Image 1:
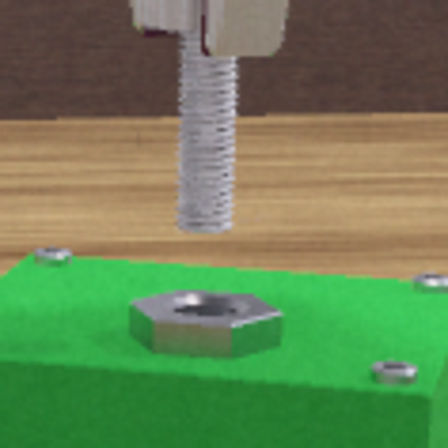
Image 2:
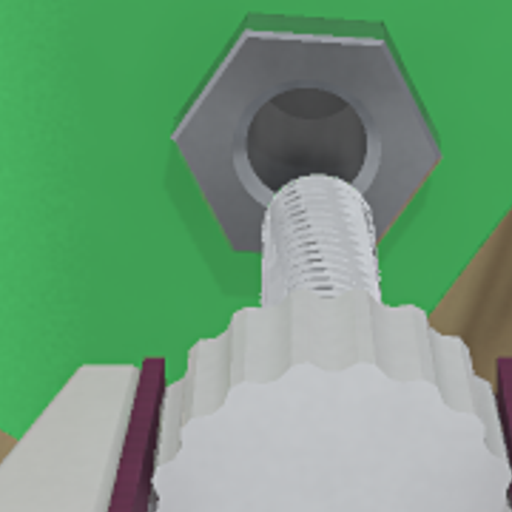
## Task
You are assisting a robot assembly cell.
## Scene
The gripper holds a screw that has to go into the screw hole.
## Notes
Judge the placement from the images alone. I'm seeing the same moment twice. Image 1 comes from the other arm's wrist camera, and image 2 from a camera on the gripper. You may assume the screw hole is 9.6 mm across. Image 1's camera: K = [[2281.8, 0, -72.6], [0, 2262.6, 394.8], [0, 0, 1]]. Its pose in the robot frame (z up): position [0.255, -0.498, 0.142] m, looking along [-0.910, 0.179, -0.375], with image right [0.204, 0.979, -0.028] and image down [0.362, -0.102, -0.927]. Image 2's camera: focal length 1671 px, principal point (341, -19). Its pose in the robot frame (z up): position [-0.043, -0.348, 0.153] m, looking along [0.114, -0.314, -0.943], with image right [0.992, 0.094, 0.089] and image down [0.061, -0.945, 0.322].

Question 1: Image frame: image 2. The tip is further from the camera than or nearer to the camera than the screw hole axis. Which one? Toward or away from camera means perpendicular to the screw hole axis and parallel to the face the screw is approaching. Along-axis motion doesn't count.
further
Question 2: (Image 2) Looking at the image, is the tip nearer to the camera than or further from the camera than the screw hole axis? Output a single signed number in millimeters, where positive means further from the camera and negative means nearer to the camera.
1
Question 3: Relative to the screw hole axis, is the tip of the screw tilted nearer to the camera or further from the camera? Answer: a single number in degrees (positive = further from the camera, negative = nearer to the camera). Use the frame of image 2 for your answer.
-1
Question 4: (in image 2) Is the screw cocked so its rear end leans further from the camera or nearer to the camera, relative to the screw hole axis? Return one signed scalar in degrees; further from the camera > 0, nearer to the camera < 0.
1
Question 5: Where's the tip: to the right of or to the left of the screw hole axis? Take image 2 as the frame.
right
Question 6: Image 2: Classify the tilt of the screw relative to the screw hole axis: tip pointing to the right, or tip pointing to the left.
left
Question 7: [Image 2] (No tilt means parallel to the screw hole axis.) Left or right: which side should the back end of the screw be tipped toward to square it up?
Left
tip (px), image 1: (204, 227)
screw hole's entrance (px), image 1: (205, 305)
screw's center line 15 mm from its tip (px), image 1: (206, 120)
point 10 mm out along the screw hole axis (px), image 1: (208, 235)
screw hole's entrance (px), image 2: (306, 149)
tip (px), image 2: (317, 223)
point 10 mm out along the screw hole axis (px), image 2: (303, 199)
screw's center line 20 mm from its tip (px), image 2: (324, 365)
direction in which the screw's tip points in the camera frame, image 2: [-0.04, -0.29, 0.96]
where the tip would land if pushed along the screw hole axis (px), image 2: (319, 164)
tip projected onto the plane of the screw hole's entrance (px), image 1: (200, 307)
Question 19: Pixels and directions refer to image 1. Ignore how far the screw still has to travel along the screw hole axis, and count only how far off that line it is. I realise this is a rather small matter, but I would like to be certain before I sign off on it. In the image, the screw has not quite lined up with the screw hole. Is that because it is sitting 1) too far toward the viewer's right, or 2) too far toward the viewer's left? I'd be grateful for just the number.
2
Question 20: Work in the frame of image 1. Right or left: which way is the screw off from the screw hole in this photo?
It's off to the left.
